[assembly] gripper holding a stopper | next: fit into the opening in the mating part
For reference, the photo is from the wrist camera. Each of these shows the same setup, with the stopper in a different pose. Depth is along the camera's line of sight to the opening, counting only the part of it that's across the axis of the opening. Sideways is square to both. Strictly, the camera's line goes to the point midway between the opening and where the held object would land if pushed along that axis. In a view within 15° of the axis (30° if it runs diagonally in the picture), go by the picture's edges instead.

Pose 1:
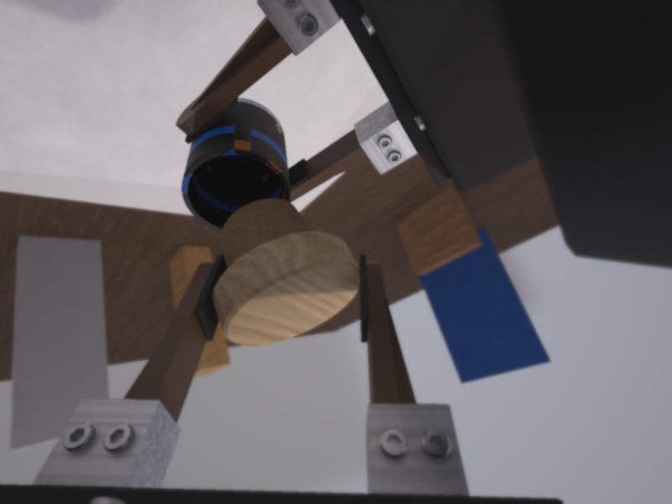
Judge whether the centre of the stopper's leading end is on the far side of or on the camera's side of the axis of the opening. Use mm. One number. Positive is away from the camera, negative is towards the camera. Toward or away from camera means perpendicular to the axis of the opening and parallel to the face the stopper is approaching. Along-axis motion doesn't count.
+7.2

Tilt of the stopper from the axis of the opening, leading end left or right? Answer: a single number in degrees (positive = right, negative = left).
-19

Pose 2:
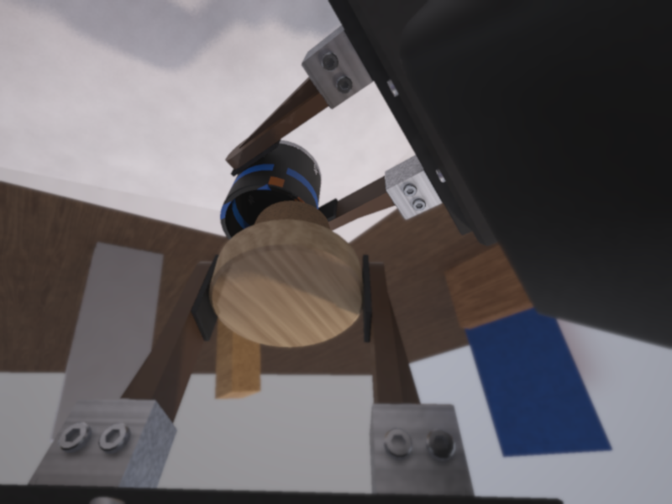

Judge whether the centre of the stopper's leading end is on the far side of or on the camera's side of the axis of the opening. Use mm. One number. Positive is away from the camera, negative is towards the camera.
-4.5

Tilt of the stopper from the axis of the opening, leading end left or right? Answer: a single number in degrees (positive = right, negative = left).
-5

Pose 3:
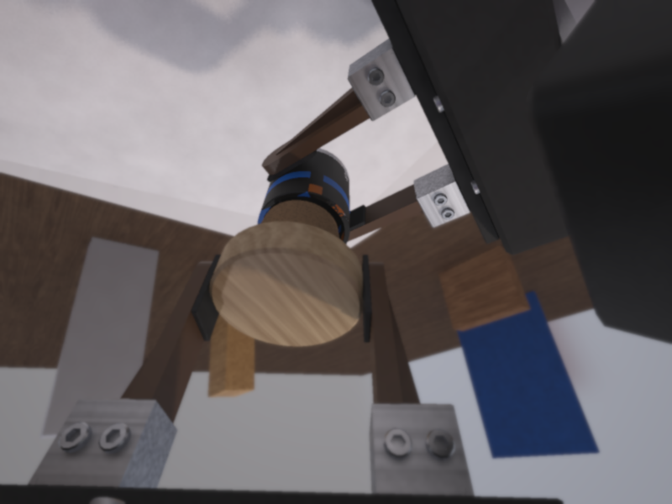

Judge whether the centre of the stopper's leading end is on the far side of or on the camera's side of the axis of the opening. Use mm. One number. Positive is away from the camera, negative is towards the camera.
-6.1

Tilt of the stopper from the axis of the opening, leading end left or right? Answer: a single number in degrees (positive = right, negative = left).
+1

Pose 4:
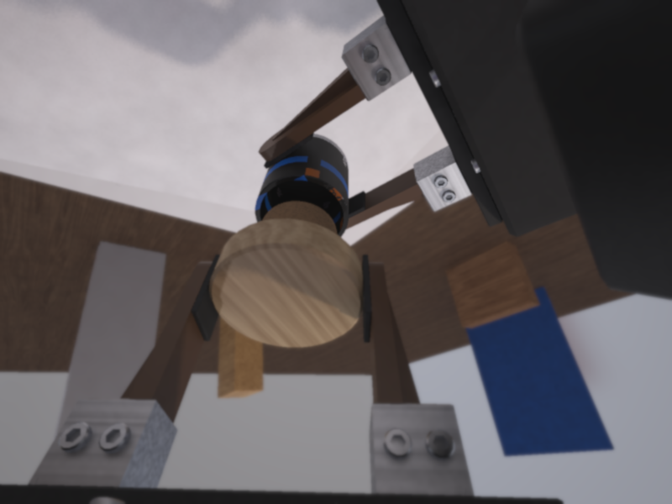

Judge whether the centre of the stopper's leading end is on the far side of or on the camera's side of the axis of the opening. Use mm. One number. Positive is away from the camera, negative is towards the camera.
0.0

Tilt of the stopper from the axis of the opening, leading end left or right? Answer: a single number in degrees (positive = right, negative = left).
0

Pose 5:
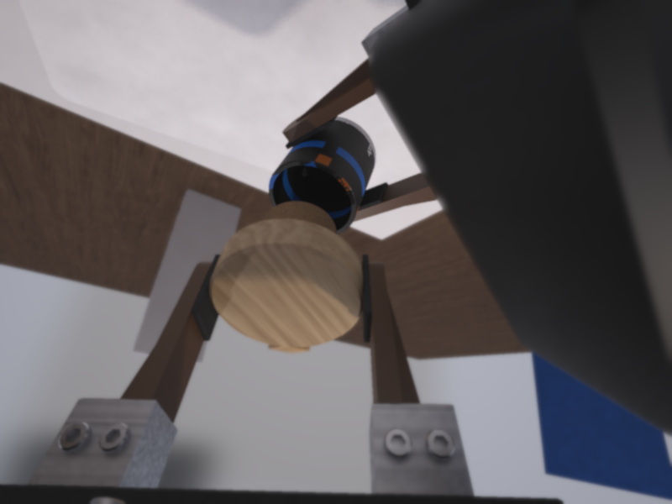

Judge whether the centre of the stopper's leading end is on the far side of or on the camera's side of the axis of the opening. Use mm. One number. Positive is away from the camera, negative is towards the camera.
+2.0

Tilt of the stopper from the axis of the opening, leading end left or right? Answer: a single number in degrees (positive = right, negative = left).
-11

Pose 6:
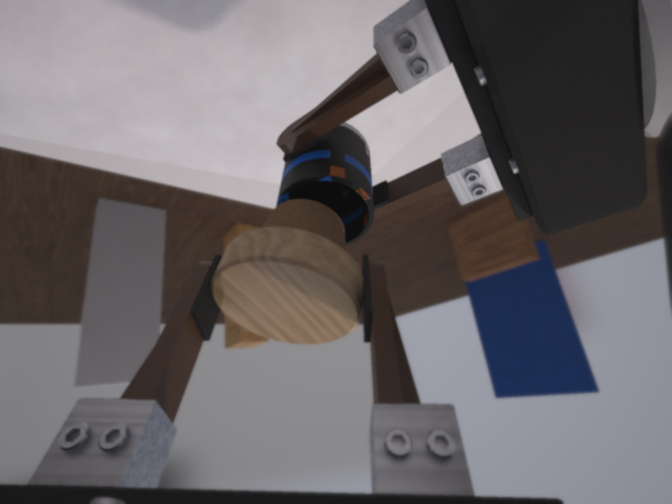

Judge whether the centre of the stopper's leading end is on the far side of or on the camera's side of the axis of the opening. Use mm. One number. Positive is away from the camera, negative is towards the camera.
+1.4

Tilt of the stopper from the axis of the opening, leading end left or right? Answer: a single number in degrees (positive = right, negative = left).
+7

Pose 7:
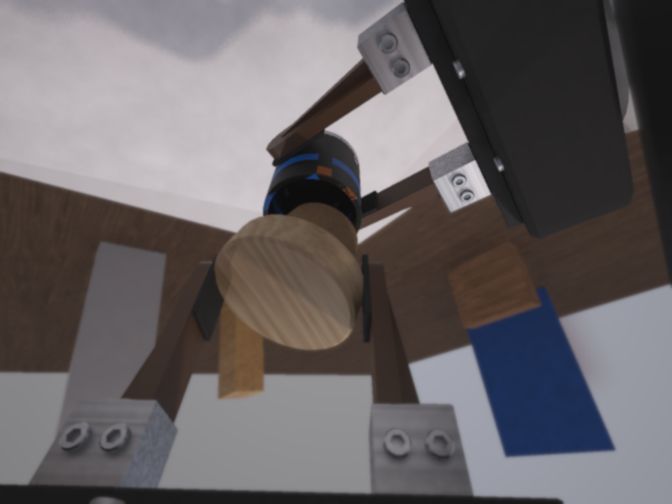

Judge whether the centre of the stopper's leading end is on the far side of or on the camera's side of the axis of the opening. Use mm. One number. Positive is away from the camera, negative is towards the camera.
+4.0

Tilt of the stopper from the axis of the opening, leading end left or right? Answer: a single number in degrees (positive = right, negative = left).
+17

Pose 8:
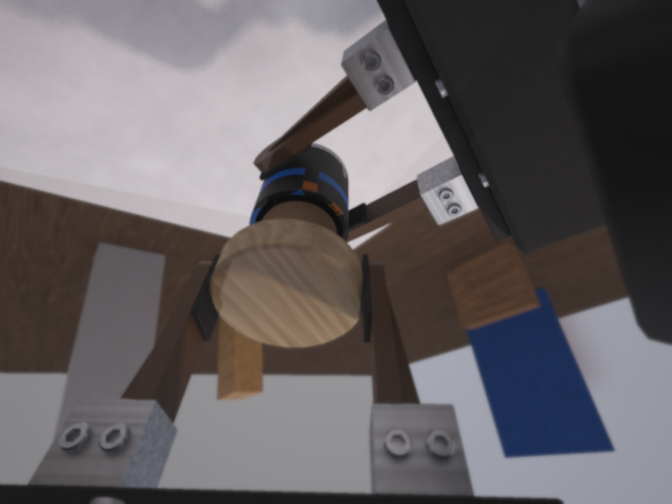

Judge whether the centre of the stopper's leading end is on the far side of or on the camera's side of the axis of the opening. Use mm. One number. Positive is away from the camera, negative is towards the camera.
0.0

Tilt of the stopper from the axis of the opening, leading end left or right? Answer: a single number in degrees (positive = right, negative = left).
0
